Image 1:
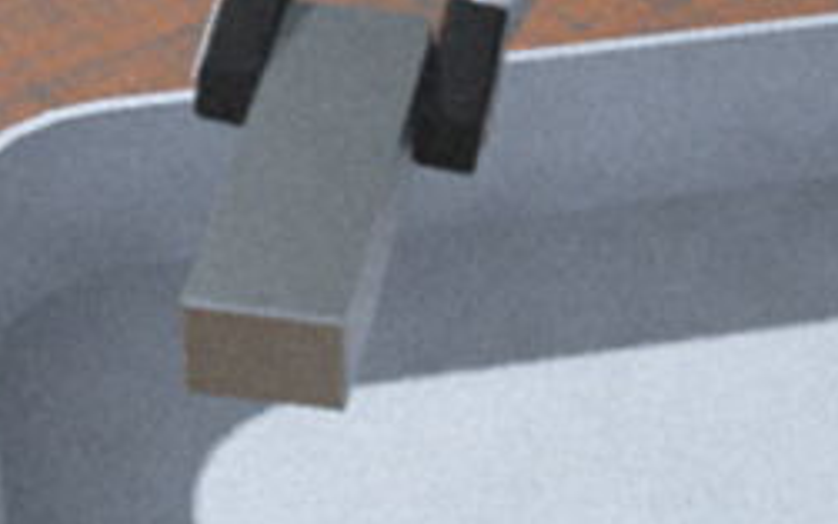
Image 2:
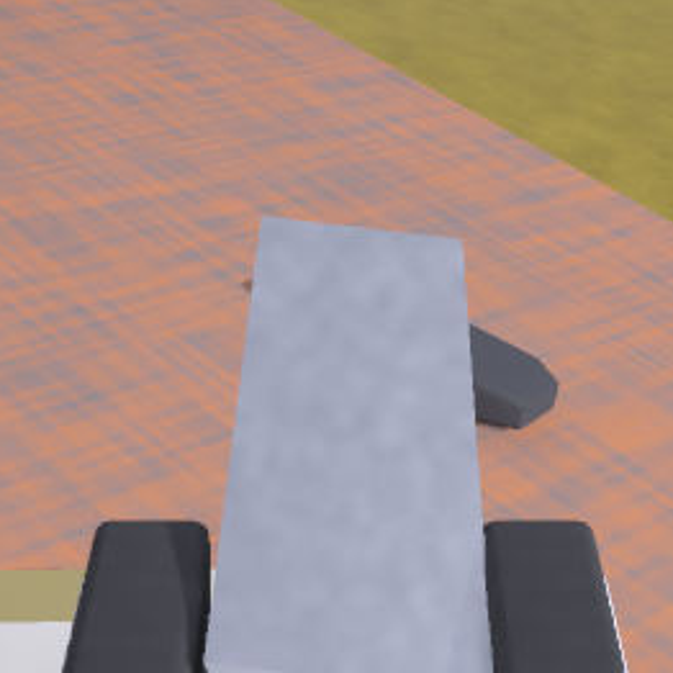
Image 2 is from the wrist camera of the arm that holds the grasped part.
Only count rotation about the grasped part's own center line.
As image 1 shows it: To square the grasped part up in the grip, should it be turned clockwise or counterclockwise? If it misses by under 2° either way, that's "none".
Clockwise
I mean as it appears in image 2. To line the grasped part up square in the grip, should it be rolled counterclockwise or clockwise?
Counterclockwise
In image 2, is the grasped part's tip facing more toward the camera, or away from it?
Away
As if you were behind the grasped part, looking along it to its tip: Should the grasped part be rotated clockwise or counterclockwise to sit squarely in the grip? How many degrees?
Counterclockwise, 6.8°
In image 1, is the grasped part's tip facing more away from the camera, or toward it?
Toward
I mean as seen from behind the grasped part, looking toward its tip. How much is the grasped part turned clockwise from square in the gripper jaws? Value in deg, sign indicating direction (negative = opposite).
6.8
